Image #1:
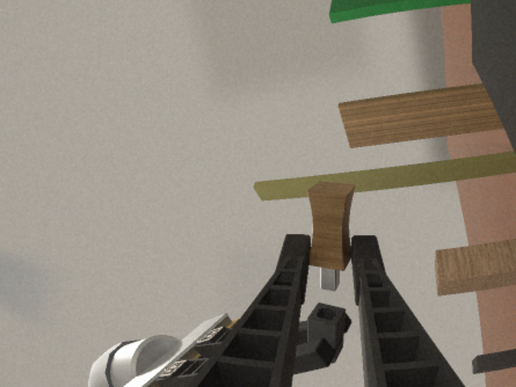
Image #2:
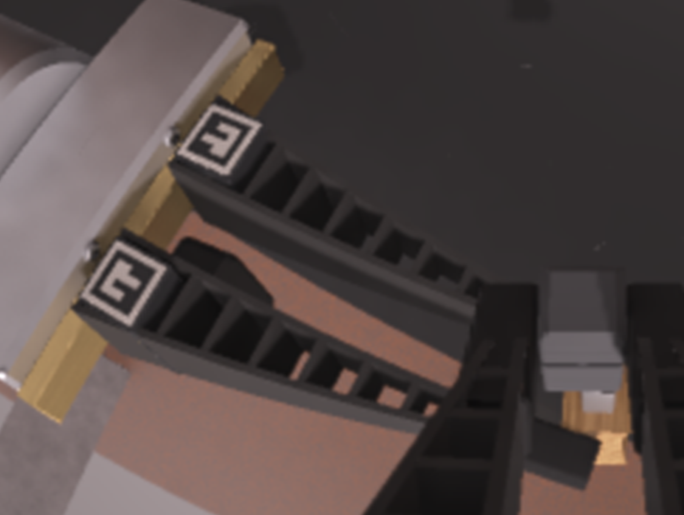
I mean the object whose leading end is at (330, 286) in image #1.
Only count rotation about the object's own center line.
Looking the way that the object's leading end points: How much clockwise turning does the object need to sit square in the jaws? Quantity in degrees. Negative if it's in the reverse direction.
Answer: -16.6

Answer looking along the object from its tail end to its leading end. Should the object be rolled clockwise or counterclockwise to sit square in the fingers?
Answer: Counterclockwise
